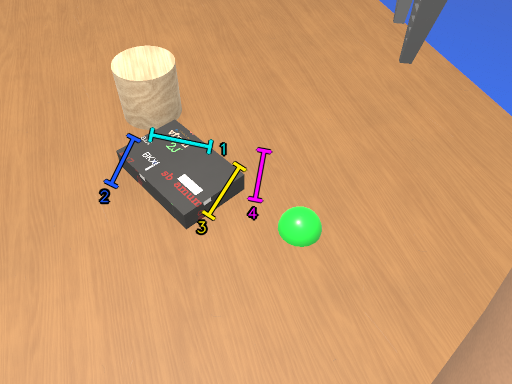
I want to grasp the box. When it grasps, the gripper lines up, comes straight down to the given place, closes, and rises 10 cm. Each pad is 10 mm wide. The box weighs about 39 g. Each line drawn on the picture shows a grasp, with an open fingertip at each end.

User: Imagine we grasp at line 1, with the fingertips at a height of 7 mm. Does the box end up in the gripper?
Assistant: No
